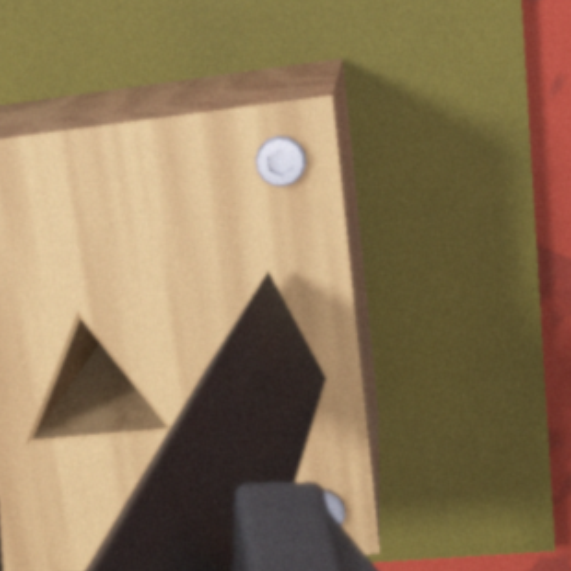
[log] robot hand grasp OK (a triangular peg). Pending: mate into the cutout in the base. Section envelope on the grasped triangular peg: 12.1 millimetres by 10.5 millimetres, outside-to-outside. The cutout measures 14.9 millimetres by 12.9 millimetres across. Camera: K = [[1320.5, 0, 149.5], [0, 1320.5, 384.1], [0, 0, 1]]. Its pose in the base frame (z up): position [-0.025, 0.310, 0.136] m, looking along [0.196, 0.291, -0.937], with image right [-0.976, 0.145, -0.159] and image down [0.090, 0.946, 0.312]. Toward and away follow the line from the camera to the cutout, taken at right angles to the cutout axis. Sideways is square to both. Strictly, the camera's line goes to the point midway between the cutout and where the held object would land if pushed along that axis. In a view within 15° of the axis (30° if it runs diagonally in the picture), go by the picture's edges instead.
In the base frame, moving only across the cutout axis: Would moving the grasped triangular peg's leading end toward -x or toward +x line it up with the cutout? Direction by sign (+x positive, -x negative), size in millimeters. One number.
19.4

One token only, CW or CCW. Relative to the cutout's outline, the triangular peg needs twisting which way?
CCW

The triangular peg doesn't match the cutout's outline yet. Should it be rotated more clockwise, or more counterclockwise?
It should be rotated more counterclockwise.

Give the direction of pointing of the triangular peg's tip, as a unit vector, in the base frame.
[-0.05, 0.02, -1.00]

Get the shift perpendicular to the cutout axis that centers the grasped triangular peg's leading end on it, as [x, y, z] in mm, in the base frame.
[19.4, 5.6, 0.0]

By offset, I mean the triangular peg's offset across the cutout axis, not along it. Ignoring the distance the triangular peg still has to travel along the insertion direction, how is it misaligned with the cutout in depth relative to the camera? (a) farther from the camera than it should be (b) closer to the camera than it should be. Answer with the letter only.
b

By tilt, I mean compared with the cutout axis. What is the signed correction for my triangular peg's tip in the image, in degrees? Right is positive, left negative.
-3°
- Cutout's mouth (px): [92, 397]
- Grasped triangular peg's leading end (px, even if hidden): [266, 338]

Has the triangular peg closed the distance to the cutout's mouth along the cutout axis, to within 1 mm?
No
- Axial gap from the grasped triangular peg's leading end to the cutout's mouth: 3.6 mm
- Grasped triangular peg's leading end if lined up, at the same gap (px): [85, 408]
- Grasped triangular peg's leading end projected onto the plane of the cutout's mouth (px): [269, 328]
